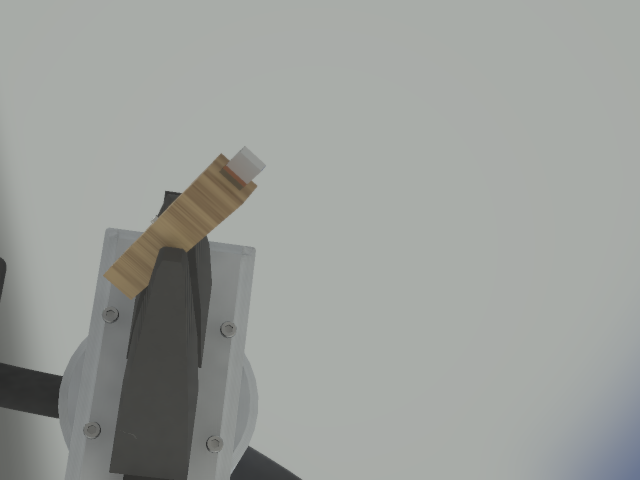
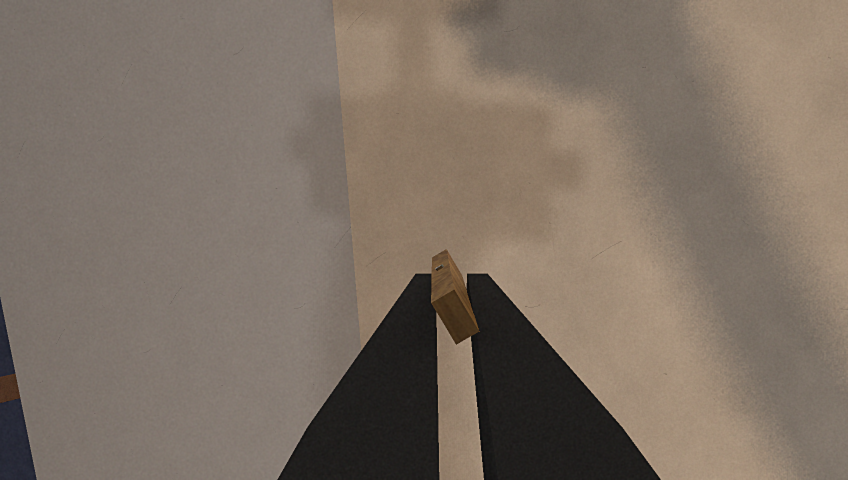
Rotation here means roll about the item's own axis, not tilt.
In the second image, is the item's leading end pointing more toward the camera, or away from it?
Away
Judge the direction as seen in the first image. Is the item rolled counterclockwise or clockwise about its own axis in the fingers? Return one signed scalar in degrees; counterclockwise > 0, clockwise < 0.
-31
